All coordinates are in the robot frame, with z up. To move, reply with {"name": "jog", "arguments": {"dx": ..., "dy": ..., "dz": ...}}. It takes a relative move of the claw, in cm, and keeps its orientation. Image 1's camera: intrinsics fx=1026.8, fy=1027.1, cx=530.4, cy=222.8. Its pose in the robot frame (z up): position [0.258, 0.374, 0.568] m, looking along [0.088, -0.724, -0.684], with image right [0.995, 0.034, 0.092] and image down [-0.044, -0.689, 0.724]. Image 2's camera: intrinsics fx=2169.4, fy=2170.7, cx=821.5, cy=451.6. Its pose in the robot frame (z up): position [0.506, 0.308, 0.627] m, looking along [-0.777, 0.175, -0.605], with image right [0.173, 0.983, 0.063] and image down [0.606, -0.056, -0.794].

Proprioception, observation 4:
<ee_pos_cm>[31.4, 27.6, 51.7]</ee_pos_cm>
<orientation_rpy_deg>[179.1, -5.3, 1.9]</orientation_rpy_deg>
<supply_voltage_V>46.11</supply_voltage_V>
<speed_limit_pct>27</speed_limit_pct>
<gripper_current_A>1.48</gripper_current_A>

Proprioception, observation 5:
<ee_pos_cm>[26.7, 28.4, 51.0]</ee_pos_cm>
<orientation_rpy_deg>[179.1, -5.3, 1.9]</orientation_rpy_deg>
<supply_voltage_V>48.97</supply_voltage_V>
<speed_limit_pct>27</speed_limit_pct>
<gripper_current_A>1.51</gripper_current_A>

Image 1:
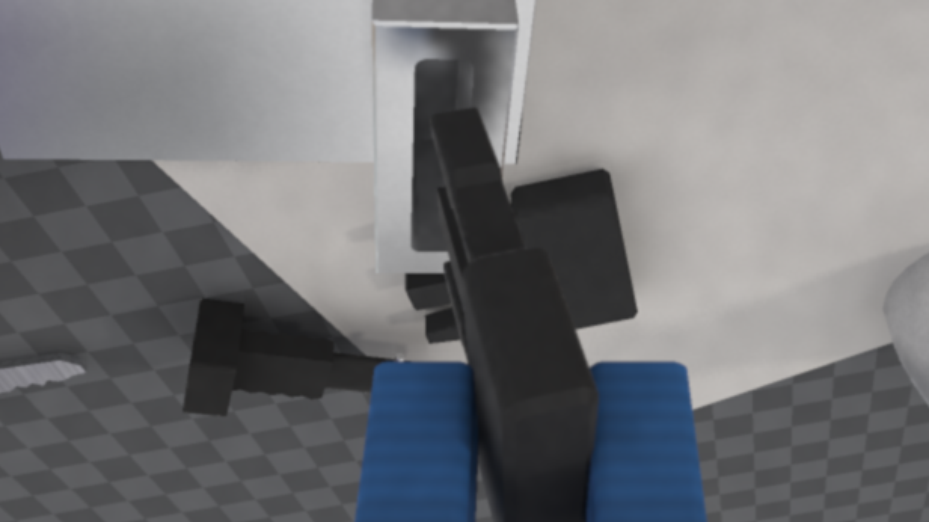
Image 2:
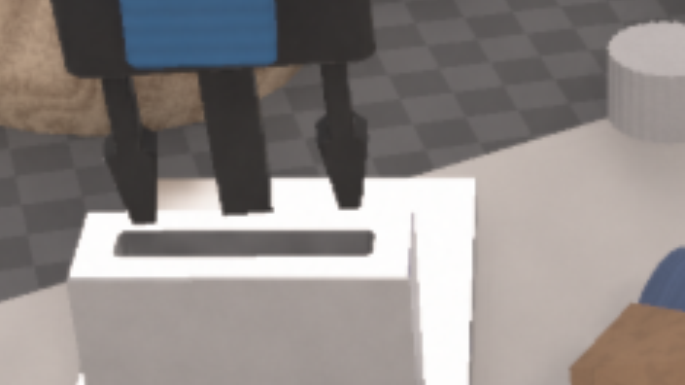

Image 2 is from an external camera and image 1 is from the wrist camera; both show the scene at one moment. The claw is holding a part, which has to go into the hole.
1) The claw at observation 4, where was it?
[31.4, 27.6, 51.7]

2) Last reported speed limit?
27%

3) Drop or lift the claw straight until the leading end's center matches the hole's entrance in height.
{"name": "jog", "arguments": {"dx": 0.0, "dy": 0.0, "dz": -0.7}}
